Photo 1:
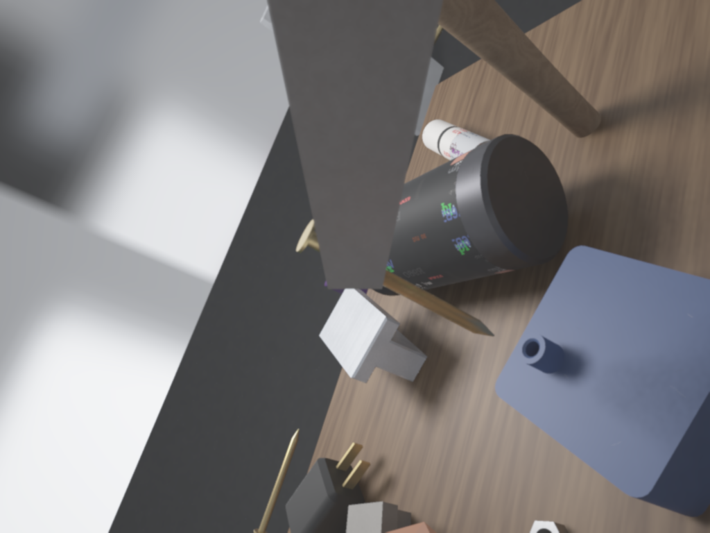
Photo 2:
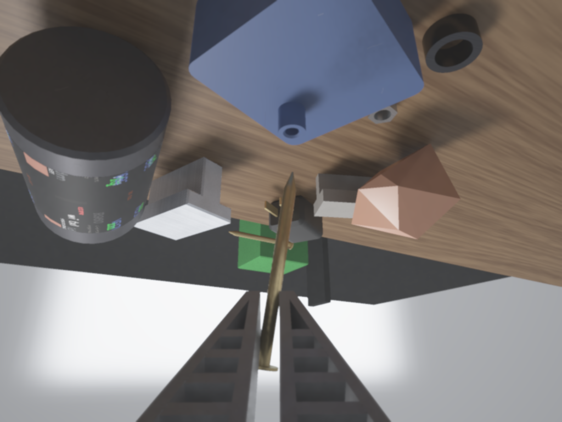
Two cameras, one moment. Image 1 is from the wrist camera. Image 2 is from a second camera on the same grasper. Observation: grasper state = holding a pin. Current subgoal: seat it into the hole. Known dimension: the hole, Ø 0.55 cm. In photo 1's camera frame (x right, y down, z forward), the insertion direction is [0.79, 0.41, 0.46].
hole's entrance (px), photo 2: [292, 133]
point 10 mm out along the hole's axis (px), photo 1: [511, 338]
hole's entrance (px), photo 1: [530, 348]
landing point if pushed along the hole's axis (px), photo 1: [524, 351]
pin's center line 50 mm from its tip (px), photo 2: [271, 307]
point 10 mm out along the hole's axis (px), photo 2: [292, 155]
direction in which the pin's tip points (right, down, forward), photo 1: [0.85, 0.45, 0.27]
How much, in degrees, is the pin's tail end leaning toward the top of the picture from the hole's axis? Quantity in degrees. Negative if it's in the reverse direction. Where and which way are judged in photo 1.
1
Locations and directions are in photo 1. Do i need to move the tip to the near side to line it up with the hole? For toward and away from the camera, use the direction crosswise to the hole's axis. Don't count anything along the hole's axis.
yes
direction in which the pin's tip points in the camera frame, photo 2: [0.15, -0.95, 0.28]
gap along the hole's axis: 1.6 cm
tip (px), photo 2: [292, 172]
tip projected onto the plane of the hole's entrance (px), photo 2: [291, 137]
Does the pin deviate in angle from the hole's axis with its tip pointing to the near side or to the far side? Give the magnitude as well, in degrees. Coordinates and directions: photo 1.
near side, 11°
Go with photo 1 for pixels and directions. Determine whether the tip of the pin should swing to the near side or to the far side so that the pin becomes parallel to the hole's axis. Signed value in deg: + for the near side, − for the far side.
-11
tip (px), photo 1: [493, 335]
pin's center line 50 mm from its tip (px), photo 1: [363, 266]
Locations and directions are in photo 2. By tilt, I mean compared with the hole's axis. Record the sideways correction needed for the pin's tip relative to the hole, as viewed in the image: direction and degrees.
Left, 9°
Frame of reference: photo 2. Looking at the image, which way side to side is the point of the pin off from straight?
Right
